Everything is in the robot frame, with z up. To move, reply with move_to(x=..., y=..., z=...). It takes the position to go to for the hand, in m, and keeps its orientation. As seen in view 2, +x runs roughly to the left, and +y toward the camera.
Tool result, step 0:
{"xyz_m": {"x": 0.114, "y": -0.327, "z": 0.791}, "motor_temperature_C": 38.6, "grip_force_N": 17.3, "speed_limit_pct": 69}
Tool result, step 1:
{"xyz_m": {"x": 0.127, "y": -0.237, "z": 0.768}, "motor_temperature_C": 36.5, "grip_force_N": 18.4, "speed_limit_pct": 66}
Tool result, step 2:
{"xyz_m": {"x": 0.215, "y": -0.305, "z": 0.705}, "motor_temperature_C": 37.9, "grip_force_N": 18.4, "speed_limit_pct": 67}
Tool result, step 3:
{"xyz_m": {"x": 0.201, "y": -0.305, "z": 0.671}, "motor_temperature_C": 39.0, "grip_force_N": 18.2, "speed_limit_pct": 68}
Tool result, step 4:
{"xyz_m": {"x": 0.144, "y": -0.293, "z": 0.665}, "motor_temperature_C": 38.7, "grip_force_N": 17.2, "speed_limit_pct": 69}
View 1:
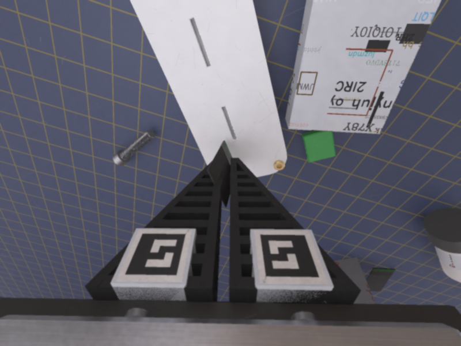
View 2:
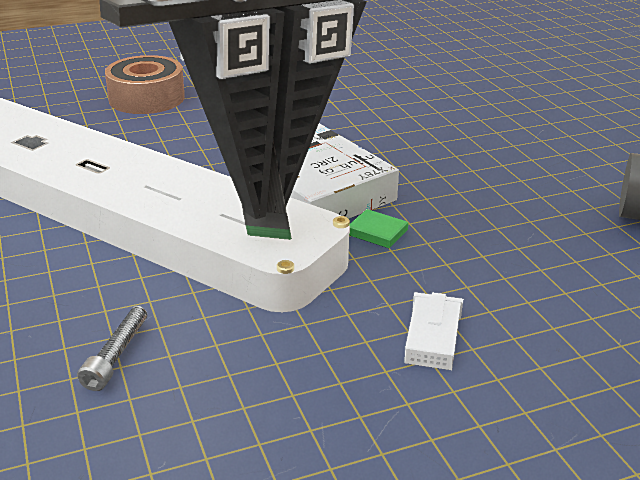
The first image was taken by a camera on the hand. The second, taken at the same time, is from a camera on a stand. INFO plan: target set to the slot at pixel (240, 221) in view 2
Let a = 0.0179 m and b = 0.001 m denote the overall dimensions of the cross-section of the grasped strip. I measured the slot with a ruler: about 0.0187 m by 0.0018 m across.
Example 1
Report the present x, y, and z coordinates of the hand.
{"x": 0.144, "y": -0.293, "z": 0.665}
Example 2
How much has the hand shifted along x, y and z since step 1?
{"x": 0.017, "y": -0.056, "z": -0.103}
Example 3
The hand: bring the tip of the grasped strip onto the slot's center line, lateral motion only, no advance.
move_to(x=0.155, y=-0.306, z=0.665)
